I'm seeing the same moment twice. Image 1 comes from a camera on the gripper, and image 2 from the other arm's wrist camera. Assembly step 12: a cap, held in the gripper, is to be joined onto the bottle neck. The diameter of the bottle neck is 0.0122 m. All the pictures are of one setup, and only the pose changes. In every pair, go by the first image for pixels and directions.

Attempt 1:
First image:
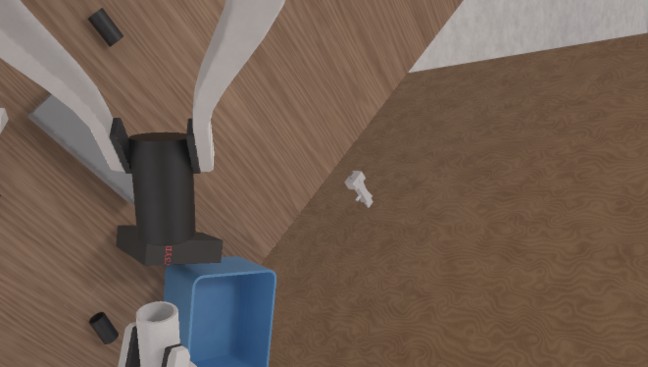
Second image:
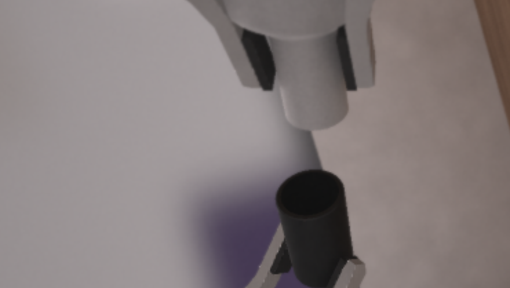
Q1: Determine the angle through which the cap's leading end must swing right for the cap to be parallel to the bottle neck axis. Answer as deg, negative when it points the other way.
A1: 0
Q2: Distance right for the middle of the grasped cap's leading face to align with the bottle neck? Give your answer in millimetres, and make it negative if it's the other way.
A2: -4.2
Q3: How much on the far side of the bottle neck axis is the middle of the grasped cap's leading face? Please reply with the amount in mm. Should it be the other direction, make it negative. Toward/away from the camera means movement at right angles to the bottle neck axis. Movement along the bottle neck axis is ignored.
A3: -3.2
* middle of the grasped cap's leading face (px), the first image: (167, 234)
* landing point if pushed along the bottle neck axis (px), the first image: (172, 316)
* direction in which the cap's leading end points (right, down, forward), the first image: [-0.01, 0.95, 0.32]

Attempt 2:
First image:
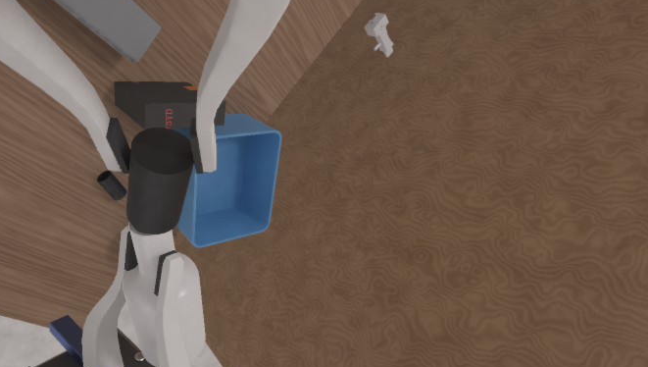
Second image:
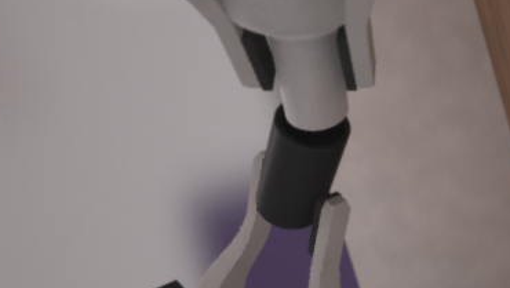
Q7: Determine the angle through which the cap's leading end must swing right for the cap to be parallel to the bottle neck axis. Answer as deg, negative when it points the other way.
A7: +11
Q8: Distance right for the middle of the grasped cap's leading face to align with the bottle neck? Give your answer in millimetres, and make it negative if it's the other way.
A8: -1.7
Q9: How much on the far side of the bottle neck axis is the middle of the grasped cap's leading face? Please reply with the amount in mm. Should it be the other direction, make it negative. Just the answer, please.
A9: -0.6
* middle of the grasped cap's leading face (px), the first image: (153, 212)
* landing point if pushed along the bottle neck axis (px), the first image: (155, 222)
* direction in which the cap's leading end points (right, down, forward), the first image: [-0.27, 0.58, 0.77]

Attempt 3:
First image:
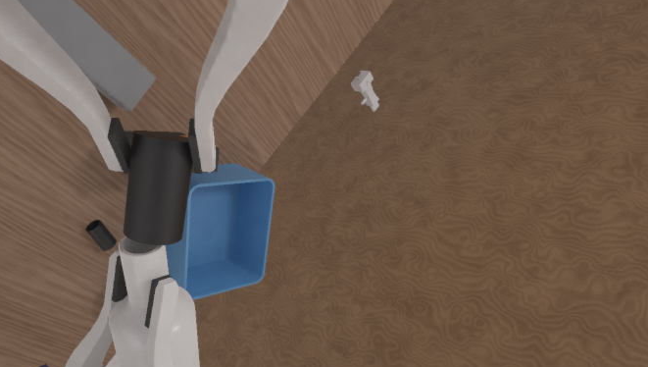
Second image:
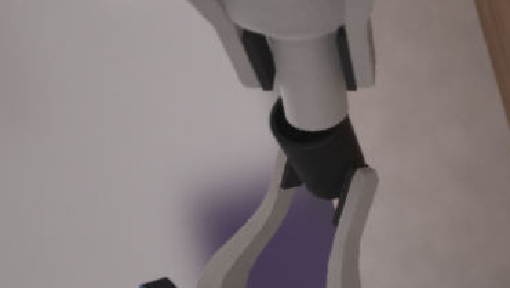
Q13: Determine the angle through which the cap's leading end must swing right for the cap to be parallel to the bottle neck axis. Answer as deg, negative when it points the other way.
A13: +14
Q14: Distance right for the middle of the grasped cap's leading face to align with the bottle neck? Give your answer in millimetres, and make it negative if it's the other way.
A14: -3.2
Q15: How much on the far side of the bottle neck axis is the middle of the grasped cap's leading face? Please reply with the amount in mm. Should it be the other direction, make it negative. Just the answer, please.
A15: -1.1
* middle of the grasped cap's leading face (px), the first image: (153, 234)
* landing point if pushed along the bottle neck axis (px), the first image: (154, 242)
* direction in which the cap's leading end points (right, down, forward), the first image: [-0.17, 0.95, 0.26]

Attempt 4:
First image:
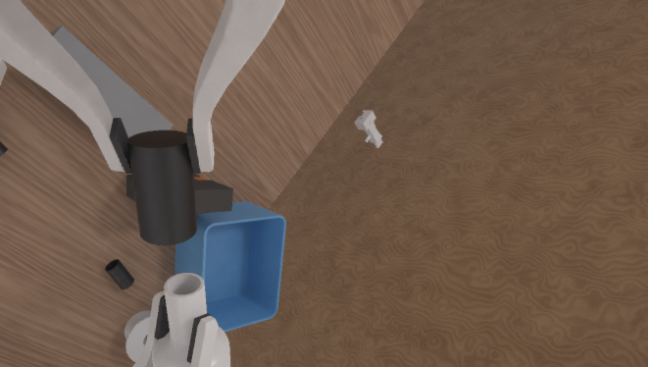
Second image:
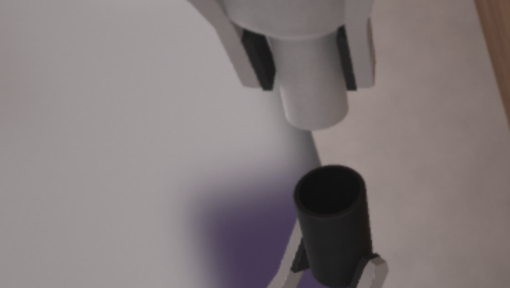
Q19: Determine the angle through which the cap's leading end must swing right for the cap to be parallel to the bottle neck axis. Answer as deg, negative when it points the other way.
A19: +1
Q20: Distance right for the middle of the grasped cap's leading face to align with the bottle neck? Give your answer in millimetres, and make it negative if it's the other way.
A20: +2.7
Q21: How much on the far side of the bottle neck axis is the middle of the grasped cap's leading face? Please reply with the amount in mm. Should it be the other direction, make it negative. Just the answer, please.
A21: -1.4
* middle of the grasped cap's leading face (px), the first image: (168, 231)
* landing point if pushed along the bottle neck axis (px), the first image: (175, 288)
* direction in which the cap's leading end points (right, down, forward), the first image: [-0.01, 0.89, 0.45]

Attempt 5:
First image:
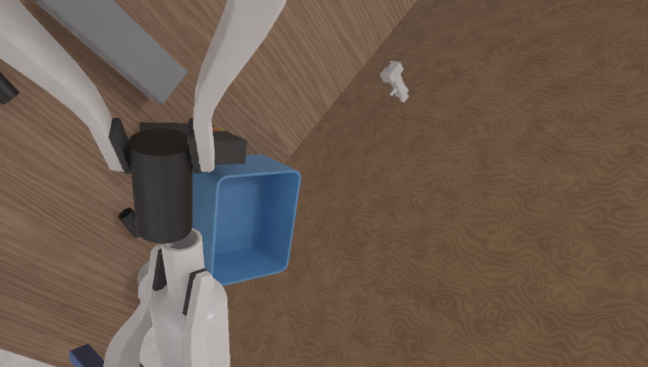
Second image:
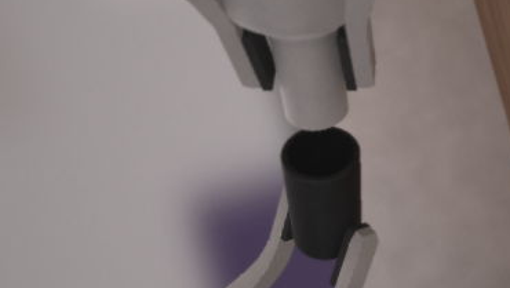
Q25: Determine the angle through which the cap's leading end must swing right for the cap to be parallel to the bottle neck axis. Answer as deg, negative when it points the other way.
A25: +4
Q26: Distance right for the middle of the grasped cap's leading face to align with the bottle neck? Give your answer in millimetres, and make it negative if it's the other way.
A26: +4.2
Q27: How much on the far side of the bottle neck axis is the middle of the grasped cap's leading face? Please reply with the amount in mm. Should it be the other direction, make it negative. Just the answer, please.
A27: -2.2
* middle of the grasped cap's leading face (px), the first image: (164, 226)
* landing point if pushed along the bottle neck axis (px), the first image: (167, 245)
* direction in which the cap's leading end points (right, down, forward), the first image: [-0.08, 0.81, 0.57]
